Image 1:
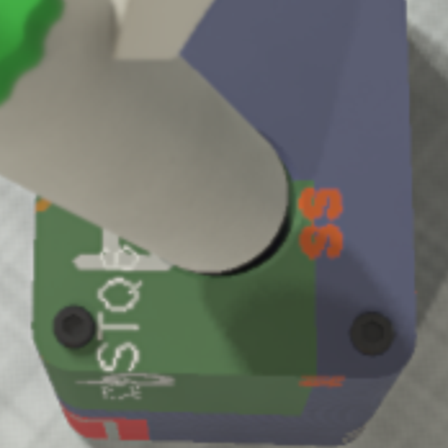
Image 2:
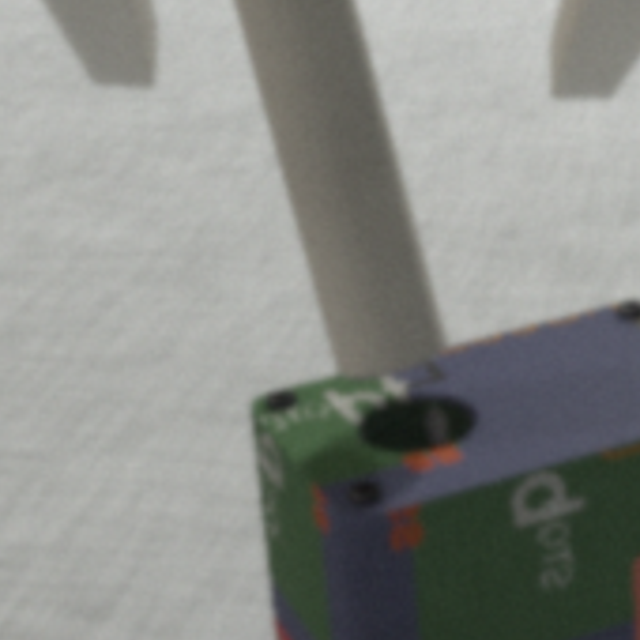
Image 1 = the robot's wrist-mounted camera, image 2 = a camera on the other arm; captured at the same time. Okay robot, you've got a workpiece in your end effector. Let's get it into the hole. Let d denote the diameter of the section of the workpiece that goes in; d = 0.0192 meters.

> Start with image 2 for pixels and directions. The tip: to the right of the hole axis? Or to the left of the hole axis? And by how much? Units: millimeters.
Left, 3 mm

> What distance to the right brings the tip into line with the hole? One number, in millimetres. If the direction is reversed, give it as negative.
3

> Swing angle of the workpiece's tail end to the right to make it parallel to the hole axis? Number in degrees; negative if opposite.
10

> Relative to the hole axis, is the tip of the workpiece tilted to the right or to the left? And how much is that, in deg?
Right, 10°

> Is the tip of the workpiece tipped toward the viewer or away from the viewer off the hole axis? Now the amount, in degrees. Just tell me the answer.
Toward, 9°

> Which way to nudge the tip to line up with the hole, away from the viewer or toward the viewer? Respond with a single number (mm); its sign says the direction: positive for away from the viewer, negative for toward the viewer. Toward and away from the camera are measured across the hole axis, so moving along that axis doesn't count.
0

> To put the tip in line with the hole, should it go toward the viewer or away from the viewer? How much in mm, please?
0 mm
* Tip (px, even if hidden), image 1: x=210, y=195
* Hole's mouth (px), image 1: x=218, y=200
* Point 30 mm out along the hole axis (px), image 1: x=223, y=133
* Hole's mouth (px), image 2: x=414, y=421
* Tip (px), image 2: x=393, y=359
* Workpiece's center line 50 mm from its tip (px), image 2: x=314, y=71
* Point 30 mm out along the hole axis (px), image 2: x=402, y=257
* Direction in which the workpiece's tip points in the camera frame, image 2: [0.26, 0.95, 0.16]
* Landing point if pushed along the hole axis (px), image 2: x=398, y=422
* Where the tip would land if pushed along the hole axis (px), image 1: x=209, y=218

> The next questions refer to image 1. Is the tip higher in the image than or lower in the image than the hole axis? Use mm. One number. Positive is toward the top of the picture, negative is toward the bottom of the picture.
-2
